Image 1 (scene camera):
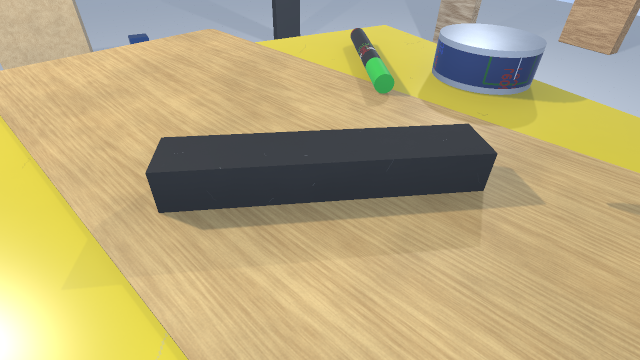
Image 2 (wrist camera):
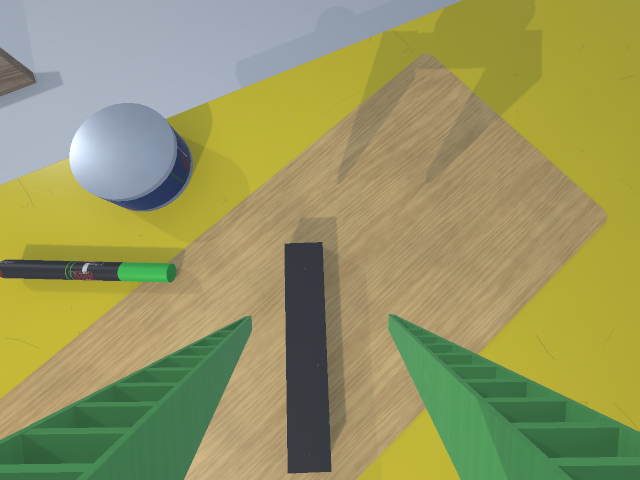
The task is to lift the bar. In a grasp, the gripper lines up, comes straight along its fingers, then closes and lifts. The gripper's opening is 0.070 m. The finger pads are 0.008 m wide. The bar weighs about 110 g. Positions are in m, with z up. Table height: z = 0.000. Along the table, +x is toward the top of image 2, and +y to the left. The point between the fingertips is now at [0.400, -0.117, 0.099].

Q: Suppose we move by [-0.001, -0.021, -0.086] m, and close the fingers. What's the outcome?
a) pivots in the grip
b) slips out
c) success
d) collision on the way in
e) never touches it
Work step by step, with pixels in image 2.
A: Open fingertips: [302, 313] and [389, 312]
Their height above the table: 0.013 m
Way in: a finger hits the bar at [302, 323].
Answer: d
